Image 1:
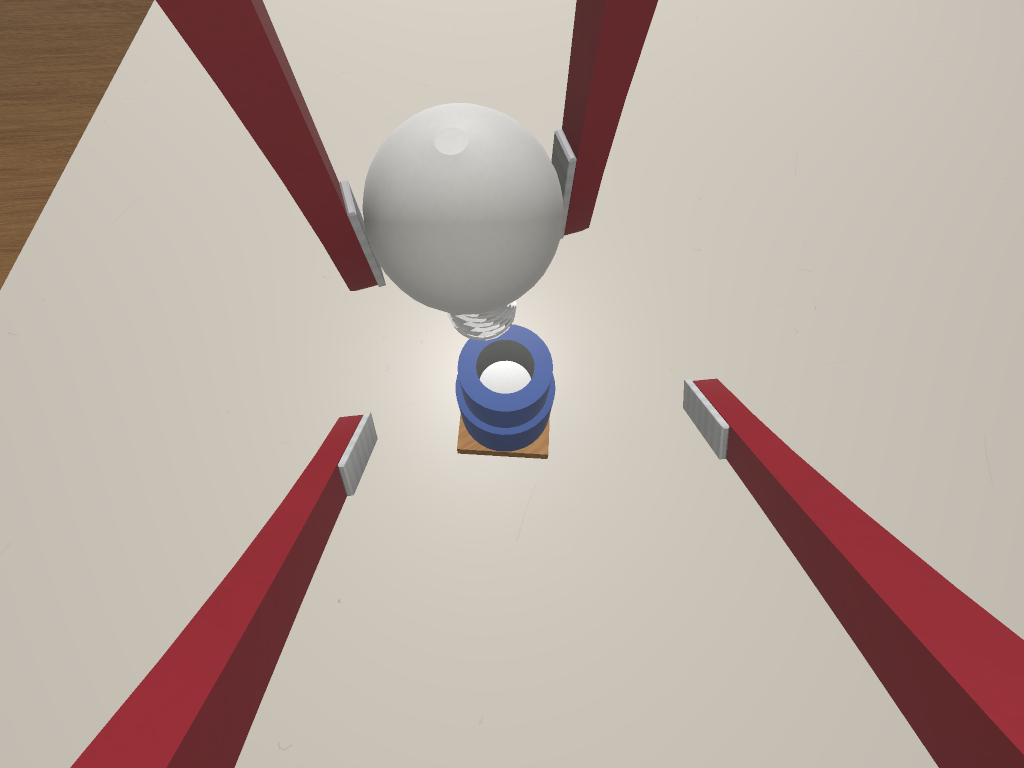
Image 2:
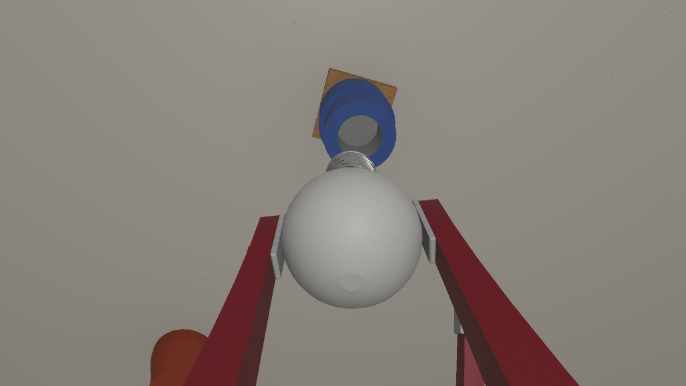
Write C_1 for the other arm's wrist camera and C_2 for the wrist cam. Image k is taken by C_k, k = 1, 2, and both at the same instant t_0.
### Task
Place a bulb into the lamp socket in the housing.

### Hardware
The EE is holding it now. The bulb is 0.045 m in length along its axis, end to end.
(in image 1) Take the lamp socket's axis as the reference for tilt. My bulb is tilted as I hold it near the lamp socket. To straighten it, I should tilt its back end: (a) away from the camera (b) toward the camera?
a

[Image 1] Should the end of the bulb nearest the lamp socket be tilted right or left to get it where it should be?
left

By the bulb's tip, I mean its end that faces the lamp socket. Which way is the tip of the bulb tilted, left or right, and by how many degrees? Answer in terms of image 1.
Right, 2.2 degrees

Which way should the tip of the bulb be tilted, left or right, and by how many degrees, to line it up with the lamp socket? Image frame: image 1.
Left, 2.2 degrees

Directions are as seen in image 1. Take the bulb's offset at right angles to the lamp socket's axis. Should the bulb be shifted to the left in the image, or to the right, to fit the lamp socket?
It should be shifted to the right.

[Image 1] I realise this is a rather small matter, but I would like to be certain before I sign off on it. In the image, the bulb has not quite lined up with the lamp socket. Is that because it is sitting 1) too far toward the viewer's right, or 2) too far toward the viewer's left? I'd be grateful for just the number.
2

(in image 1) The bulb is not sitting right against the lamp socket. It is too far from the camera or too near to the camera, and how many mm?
Too near to the camera, by 1.2 mm.
